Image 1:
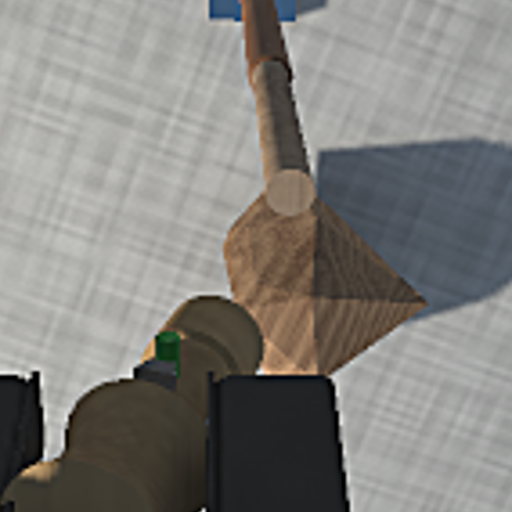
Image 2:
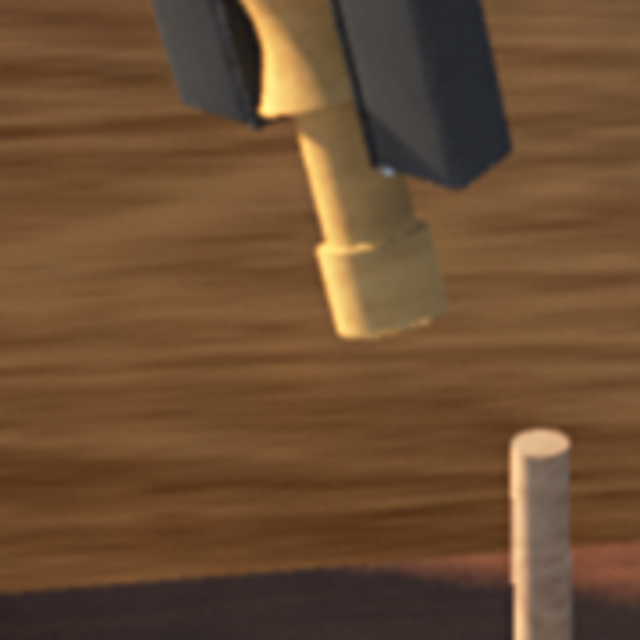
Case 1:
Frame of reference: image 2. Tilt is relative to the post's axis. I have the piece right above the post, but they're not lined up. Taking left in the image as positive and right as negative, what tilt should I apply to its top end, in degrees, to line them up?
-12°

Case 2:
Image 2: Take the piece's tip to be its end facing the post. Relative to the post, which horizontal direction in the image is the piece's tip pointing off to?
Right

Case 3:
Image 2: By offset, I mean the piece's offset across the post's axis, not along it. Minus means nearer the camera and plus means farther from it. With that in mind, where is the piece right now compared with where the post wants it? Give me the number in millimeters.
-2.5 mm

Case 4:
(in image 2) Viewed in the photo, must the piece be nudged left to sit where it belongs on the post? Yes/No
No

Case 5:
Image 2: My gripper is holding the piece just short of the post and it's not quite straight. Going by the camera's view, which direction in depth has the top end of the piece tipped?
Away from the camera

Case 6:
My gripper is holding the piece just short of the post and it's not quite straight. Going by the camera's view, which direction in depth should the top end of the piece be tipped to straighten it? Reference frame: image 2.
Toward the camera
